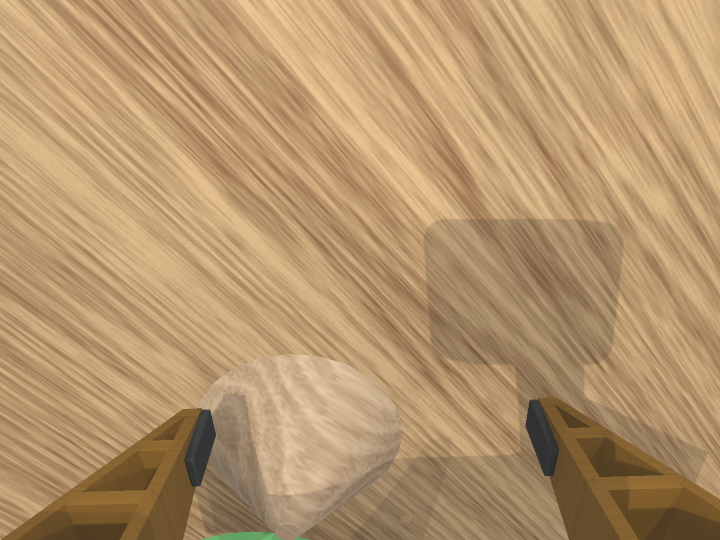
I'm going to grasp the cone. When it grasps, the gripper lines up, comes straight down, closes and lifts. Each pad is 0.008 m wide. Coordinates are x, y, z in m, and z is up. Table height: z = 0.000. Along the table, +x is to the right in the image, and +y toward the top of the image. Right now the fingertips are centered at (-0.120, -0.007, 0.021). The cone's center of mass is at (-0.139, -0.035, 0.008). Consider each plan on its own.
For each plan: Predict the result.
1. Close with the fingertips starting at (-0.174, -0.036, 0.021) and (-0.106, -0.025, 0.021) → It slips out of the fingers as they lift.
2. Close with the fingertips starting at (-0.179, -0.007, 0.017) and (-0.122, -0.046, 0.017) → It slips out of the fingers as they lift.
